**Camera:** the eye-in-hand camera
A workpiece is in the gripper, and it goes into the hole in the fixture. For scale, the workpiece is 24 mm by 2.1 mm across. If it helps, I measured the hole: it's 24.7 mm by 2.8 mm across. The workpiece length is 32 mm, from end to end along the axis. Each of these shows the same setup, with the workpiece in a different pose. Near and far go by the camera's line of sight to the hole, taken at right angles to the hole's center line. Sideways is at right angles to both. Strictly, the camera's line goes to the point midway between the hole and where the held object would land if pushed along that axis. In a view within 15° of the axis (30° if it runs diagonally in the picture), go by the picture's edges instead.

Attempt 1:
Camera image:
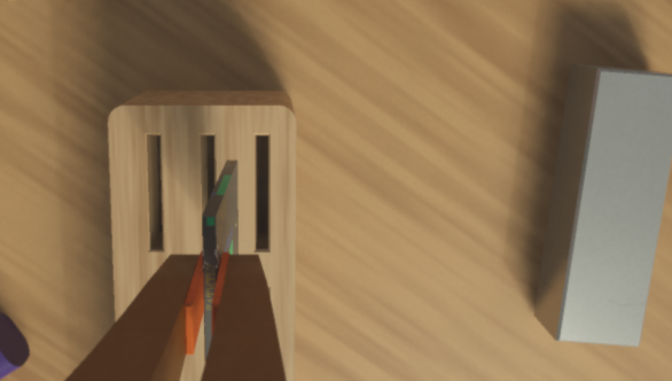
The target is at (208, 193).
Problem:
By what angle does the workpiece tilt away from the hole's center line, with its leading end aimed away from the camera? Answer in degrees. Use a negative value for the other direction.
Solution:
-3
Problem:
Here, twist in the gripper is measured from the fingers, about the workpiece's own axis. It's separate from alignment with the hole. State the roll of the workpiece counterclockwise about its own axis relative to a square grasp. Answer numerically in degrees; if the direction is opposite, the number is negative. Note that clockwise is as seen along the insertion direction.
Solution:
0
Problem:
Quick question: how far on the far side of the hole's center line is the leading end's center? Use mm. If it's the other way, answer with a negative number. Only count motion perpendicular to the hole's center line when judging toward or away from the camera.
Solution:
+0.8
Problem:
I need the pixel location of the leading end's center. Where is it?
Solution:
(233, 219)

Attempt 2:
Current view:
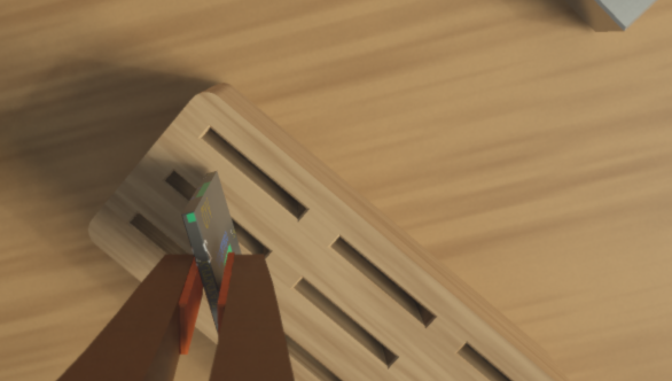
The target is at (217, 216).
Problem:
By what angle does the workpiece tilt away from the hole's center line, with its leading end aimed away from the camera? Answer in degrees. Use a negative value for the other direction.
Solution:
+1
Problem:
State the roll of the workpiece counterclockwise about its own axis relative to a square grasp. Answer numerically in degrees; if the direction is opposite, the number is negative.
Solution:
+16
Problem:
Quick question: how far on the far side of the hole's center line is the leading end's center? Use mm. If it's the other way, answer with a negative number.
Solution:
+1.2
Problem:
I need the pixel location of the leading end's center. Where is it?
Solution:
(229, 230)

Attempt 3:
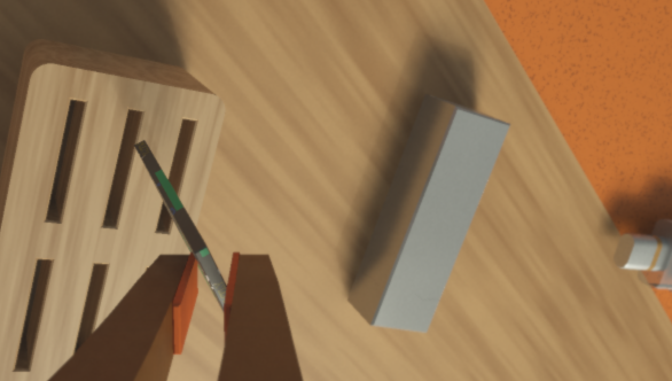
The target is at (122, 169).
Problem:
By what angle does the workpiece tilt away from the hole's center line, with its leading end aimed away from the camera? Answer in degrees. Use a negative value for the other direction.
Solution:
-13
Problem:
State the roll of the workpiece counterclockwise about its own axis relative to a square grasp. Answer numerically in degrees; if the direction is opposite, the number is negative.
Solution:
+17
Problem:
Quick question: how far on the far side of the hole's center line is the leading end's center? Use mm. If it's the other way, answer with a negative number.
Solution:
+2.7
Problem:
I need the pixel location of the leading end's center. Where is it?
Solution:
(163, 190)

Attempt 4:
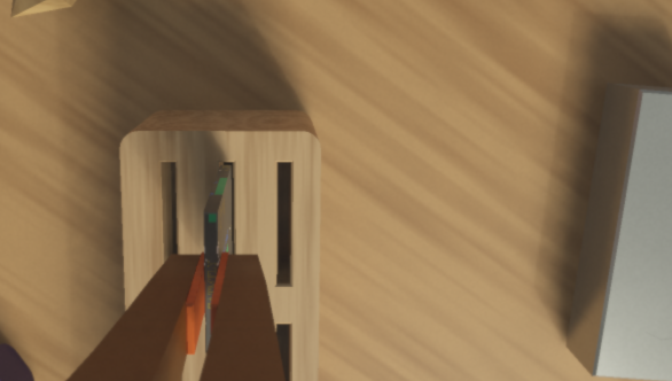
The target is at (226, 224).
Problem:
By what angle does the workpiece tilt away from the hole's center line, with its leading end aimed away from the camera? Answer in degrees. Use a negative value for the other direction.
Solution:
0
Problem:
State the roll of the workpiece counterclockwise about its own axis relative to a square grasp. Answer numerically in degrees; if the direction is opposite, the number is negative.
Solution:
0
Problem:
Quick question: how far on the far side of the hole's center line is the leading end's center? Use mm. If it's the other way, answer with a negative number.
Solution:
0.0
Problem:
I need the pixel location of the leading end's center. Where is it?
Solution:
(226, 225)

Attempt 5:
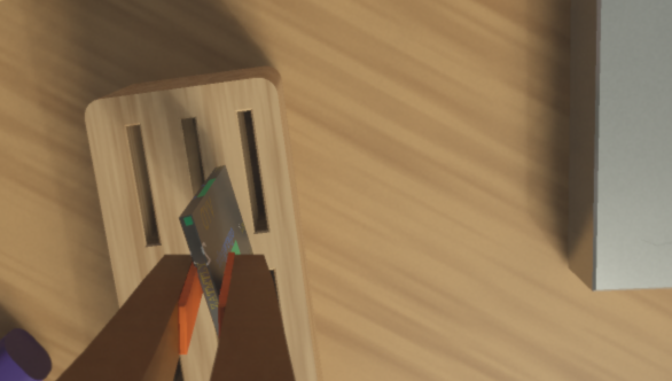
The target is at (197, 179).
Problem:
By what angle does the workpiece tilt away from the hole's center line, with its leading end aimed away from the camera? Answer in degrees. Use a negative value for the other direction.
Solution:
-1
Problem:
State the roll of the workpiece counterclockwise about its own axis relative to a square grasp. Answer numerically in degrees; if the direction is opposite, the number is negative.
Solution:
+17
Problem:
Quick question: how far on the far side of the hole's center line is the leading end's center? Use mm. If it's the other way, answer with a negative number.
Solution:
+3.4
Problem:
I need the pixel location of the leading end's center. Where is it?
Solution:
(238, 224)

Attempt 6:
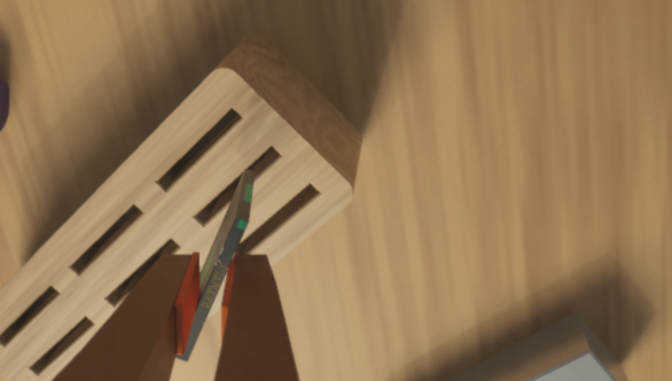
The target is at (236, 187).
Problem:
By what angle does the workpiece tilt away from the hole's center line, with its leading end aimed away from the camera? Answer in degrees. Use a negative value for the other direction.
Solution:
+15
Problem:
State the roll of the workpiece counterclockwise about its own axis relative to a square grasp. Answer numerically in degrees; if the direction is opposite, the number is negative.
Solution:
-23
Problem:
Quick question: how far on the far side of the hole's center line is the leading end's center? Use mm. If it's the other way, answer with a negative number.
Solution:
+1.4
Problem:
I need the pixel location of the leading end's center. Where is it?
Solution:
(226, 225)

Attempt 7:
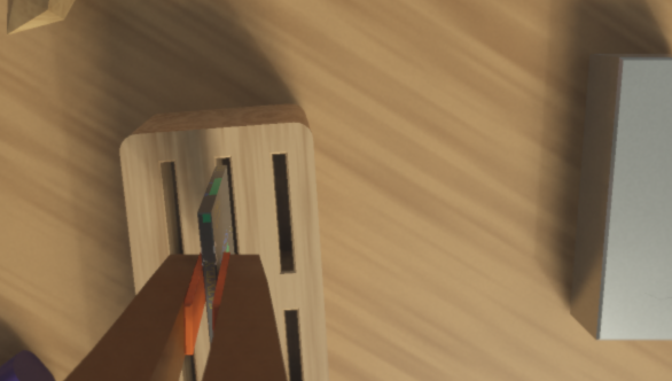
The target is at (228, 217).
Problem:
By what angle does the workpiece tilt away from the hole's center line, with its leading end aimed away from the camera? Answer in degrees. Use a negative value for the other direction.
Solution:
0
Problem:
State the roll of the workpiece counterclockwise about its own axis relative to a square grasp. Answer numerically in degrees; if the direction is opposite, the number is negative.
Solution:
+4
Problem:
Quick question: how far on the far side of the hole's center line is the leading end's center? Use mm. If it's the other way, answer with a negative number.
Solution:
-0.2
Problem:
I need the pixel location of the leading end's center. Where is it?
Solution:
(226, 225)

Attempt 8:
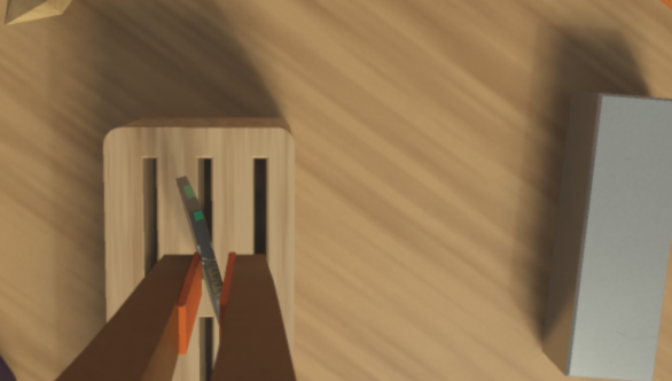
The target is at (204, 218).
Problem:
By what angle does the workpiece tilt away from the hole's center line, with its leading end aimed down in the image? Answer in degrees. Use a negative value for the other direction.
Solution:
0
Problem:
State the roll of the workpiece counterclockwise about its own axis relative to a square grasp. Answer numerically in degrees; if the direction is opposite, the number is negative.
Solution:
+15
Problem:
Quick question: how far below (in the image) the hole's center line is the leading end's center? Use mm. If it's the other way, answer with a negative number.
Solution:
+2.0
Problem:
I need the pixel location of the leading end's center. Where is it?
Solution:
(197, 235)
